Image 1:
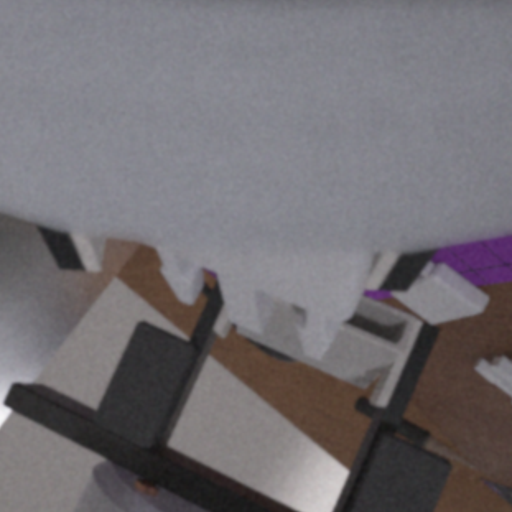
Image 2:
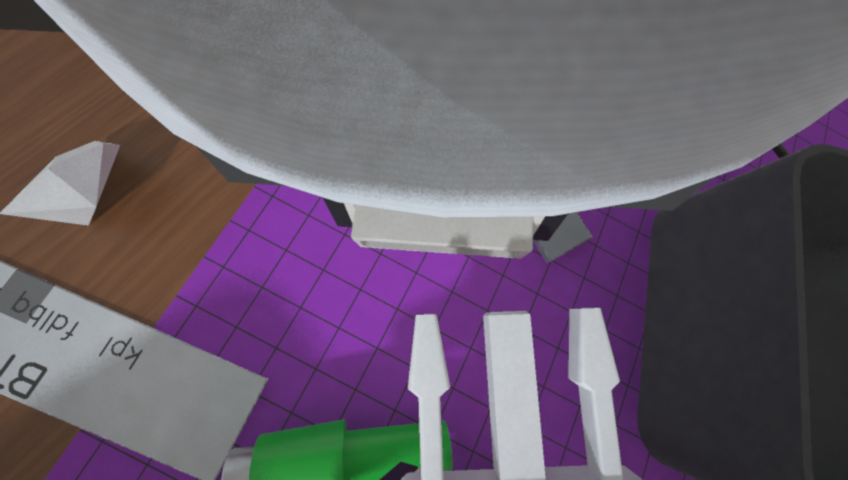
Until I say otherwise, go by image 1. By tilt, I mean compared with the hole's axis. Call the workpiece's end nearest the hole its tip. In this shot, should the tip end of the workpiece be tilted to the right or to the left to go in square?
It should be tilted to the left.
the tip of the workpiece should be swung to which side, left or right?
left
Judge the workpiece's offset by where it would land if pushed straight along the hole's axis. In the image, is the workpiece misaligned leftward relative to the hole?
Yes
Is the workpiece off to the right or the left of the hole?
It's off to the left.
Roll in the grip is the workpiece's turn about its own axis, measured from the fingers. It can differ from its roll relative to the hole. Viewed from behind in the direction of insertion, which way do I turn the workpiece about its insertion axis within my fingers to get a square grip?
Anticlockwise
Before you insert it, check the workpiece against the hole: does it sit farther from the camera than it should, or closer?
Closer
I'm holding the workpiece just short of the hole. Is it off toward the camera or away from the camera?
It's off toward the camera.
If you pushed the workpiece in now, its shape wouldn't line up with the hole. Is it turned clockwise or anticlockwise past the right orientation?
It's turned clockwise past it.
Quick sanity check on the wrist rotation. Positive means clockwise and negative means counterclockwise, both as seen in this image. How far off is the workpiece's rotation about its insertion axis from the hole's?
1.6°
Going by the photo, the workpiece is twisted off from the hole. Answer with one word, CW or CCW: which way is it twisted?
CW
